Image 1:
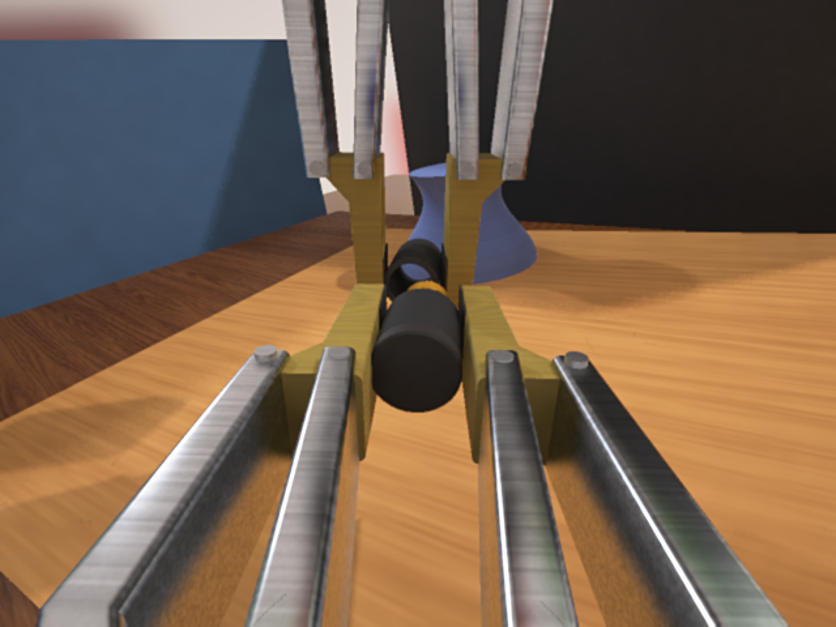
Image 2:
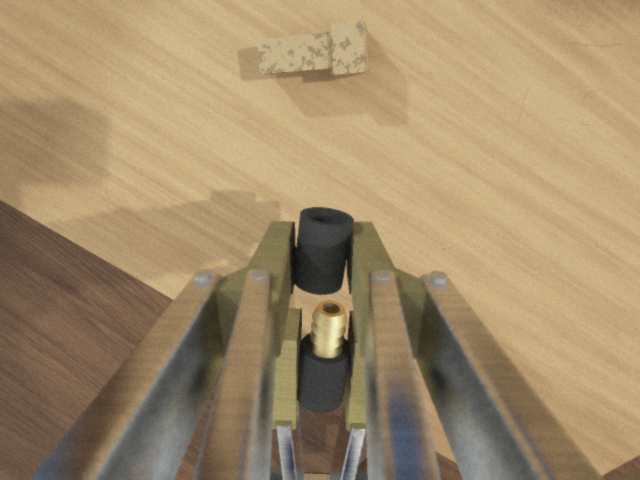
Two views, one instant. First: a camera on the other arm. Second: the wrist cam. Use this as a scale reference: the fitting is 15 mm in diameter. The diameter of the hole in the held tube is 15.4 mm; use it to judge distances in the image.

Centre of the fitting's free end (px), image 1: (427, 297)
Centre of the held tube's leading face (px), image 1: (410, 284)
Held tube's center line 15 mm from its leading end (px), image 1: (415, 271)
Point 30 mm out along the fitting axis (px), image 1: (432, 268)
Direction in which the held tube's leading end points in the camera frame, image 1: [-0.11, 0.39, -0.91]
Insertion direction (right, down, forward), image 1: [-0.08, 0.41, -0.91]
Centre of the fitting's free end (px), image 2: (330, 308)
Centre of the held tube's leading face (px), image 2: (317, 281)
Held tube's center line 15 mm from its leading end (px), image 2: (322, 247)
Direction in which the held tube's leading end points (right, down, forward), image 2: [-0.13, 0.91, 0.39]
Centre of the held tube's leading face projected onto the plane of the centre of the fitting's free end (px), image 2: (314, 306)
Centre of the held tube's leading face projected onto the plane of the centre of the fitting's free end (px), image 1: (407, 297)

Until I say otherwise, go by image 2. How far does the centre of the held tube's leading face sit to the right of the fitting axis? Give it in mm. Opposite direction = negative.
-7

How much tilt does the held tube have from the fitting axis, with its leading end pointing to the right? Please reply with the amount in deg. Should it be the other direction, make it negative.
-2

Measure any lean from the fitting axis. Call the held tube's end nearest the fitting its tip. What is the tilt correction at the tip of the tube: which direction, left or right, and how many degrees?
Right, 2°

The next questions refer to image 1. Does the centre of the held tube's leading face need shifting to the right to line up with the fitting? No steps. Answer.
Yes

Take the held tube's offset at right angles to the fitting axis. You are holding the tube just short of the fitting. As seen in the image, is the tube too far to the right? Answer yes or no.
No
